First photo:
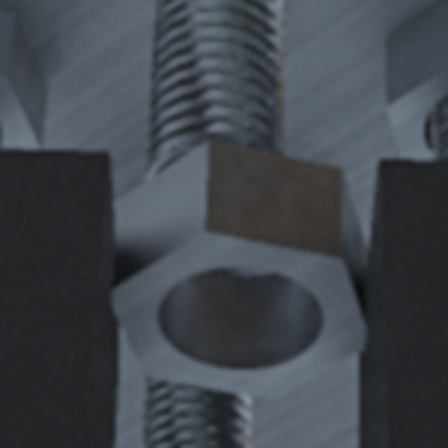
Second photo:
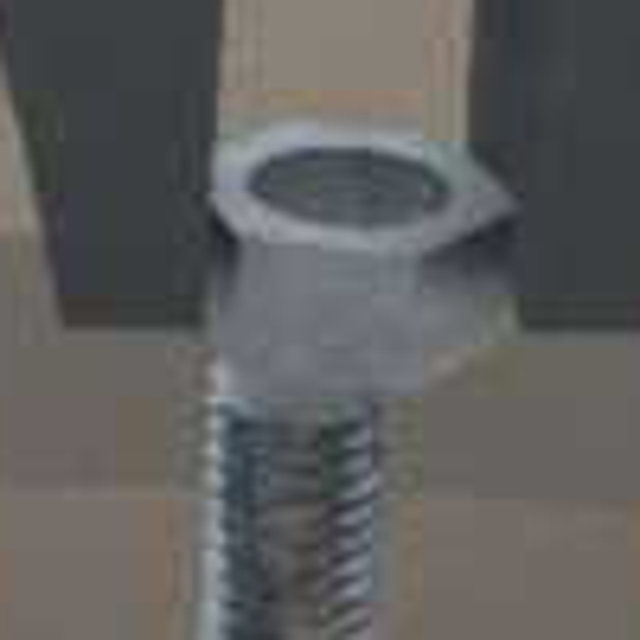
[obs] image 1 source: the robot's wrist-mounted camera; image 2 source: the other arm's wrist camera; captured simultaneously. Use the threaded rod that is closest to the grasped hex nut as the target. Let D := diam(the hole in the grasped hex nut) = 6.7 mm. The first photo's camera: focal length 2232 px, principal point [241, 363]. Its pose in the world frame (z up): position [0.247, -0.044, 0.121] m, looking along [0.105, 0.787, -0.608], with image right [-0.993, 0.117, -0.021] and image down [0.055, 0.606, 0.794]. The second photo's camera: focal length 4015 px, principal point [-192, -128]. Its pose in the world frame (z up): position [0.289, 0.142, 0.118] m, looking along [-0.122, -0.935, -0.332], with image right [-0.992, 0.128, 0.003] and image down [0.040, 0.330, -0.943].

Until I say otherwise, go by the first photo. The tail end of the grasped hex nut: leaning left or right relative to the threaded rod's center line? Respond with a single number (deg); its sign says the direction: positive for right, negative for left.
0
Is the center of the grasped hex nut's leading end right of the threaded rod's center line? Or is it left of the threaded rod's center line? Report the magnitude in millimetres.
1.3 mm right
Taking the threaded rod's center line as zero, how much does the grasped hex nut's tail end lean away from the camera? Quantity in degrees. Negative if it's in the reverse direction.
0
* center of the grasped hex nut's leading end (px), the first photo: [243, 224]
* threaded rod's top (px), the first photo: [213, 193]
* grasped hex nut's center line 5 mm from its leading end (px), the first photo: [240, 318]
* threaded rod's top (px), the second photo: [300, 374]
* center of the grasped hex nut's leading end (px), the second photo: [341, 328]
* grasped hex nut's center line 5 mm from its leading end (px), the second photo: [348, 189]
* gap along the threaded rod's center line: 1.7 mm
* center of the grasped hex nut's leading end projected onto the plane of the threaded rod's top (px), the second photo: [338, 374]
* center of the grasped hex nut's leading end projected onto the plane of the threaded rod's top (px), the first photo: [243, 193]
